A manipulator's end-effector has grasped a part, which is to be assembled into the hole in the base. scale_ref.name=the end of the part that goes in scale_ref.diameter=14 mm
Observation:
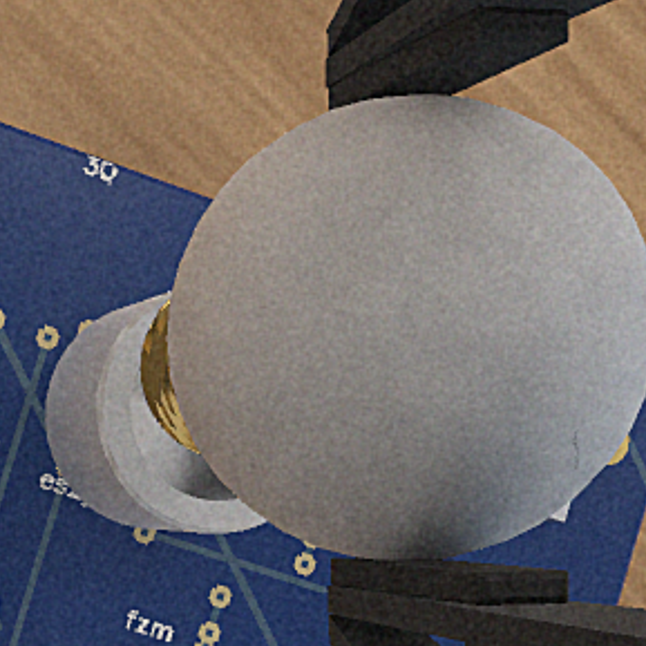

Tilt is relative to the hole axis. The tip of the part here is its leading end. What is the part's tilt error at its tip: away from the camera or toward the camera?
The tip is off by 5° away from the camera.
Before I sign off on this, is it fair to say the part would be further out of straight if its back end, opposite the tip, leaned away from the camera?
No
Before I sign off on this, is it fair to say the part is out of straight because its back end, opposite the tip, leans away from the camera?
No
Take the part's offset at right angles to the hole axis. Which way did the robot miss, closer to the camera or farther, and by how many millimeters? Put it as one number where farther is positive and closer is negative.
-3.0 mm
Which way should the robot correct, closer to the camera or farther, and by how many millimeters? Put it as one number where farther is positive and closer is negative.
+3.0 mm
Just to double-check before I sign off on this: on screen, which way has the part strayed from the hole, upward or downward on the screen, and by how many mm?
Upward, 2.9 mm
